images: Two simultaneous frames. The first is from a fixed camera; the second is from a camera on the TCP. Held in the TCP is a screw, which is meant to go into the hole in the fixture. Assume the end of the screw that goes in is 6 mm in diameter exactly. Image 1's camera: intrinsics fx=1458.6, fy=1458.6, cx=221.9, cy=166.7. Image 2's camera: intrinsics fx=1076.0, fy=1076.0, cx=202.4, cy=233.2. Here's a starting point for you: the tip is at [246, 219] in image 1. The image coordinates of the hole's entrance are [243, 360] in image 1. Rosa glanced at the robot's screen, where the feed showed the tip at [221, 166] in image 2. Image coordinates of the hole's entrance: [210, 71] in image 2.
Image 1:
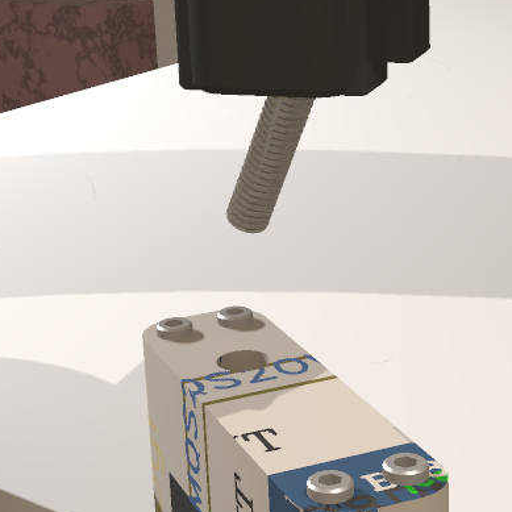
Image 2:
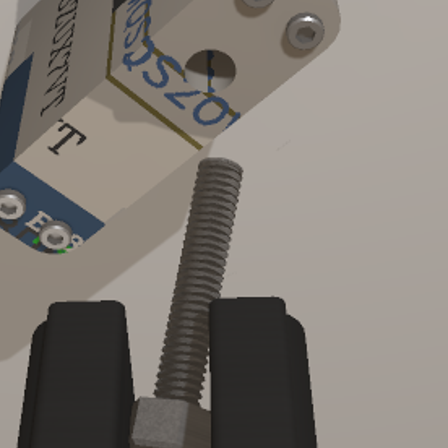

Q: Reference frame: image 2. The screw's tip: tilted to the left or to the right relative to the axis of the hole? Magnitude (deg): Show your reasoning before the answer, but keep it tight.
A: Tip at [221, 166]
30 mm back along its center line: [178, 393]
If it were straight, that would be at [227, 343]
The difference has a component of 53.1 px to the left
At about 8.82 px/mm, that's 53.1 / 8.82 = 6.0 mm
Its rear end leans asin(6.0 / 30) = 12° that way, so its tip points to the right
=> Right, 12°
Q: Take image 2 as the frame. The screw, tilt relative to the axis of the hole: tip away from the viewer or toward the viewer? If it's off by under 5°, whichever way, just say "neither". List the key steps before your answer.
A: If it were straight, the screw would be seen about 39° from end-on
It's seen about 65° from end-on
Its rear end leans 65 - 39 = 26° away from the viewer, so its tip points toward the viewer
=> Toward
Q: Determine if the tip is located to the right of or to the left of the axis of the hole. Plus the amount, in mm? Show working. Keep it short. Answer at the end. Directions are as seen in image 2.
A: Tip at [221, 166], hole at [210, 71]
Gap along the axis ≈ 19.8 mm
Pushed straight in, it lands at [218, 77]
Its miss has a component of 7.7 px to the right
Scale that way ≈ 7.06 px/mm
Offset = 7.7 / 7.06 = 1.1 mm
=> Right, 1.1 mm
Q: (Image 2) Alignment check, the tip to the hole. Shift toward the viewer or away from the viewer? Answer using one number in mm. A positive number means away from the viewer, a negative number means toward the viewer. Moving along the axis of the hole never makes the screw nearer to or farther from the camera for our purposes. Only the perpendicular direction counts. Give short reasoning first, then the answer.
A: Image 2: tip at [221, 166], hole at [210, 71]
Image 1: tip at [246, 219], hole at [243, 360]
Let g be the gap along the axis, d the offset away from image 2's camera, and s the offset to the right in image 2
s ≈ 1.1 mm
In image 2 it looks 12.1 mm out along the axis: 0.57 g + 0.82 d - 0.01 s = 12.1
In image 1 it looks 18.5 mm out along the axis: 0.92 g - 0.15 d + 0.36 s = 18.5
Solving: g = 19.8 mm, d = 1.0 mm
=> -1.0
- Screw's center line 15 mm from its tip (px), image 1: [278, 130]
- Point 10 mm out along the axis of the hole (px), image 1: [239, 291]
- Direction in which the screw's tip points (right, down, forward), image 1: [-0.26, 0.78, 0.57]
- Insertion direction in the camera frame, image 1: [0.05, 0.96, 0.26]
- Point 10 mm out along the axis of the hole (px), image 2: [211, 113]
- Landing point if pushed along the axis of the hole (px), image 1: [253, 358]
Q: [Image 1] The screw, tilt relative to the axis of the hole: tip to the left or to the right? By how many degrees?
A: Left, 18°
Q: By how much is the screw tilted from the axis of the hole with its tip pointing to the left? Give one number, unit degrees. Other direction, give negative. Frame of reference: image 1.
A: 18
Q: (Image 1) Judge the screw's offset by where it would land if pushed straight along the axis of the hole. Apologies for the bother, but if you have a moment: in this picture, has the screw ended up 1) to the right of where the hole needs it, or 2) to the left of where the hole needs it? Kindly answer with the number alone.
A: 1
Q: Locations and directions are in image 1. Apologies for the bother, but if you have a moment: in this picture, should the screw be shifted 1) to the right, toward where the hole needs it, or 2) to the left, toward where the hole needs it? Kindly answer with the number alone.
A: 2
